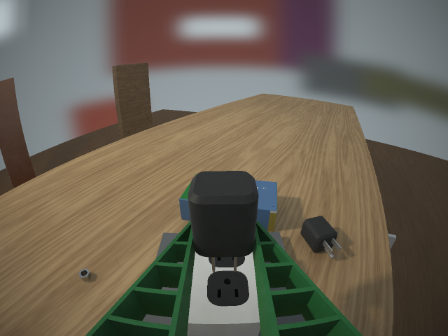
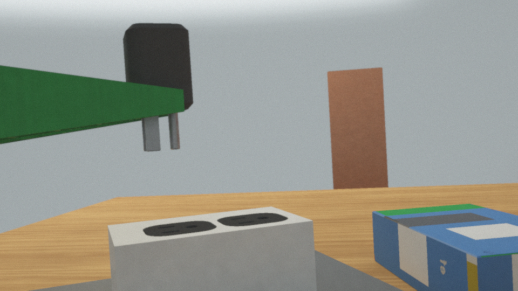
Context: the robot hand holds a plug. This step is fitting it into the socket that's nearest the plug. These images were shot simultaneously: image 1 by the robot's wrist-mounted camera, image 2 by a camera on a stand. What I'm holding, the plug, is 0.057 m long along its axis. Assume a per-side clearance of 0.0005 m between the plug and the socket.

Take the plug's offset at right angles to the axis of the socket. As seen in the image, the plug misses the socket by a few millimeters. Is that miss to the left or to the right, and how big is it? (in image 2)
To the left, 5 mm
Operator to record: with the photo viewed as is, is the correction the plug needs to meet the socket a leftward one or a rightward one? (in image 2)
Rightward
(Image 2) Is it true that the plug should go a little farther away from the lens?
No
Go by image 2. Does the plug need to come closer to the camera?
Yes.
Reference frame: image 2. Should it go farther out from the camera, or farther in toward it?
Farther in toward the camera, 2 mm.
